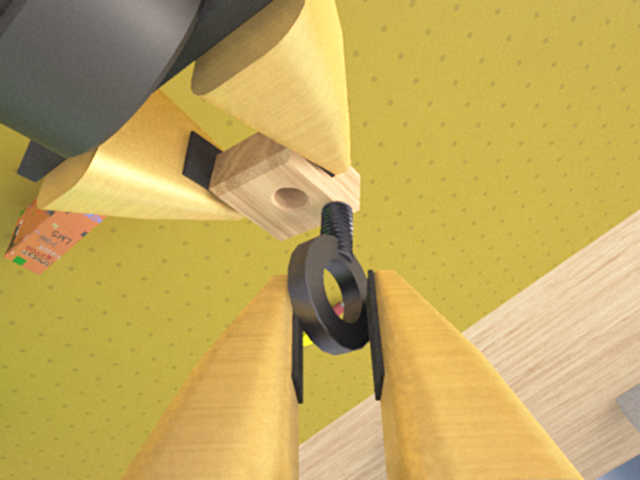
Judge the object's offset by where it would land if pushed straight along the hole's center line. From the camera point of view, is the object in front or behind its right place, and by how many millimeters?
Behind, 3 mm

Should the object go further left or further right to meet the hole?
left

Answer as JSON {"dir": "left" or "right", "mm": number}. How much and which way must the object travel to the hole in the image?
{"dir": "left", "mm": 14}

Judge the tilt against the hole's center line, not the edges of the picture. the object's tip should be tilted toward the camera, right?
yes

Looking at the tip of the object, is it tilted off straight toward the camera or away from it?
Away

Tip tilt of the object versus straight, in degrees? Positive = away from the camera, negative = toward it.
+4°
